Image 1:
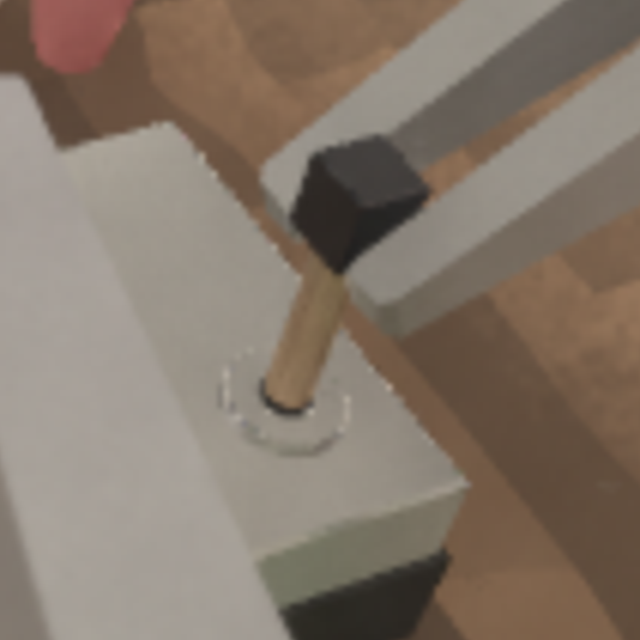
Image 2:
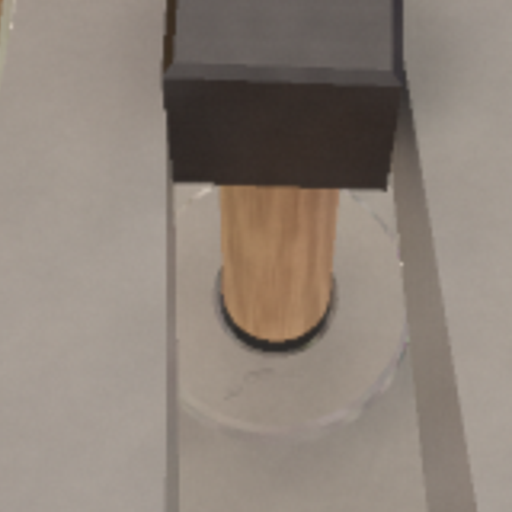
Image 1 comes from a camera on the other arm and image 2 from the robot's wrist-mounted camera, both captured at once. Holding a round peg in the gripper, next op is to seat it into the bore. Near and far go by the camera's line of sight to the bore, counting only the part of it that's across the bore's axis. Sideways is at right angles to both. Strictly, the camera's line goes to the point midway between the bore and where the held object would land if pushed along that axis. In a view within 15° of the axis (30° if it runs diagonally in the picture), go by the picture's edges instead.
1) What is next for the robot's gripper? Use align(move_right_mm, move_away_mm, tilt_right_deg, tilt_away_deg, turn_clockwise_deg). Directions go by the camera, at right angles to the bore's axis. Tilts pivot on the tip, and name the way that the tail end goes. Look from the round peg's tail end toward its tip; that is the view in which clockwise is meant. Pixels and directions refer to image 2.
align(0.0, 0.0, 0, 0, 0)
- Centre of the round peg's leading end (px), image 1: (288, 388)
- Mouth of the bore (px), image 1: (286, 395)
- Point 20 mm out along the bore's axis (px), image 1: (323, 296)
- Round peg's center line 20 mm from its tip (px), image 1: (326, 288)
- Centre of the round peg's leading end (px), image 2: (276, 288)
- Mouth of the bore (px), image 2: (275, 295)
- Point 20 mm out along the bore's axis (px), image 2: (279, 171)
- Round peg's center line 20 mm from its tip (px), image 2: (280, 161)
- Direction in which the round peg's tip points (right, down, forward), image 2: [0.00, 0.48, 0.88]
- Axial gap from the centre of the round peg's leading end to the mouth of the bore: 1 mm
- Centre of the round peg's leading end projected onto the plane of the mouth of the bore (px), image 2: (276, 295)
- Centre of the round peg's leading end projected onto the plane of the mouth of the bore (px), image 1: (285, 395)
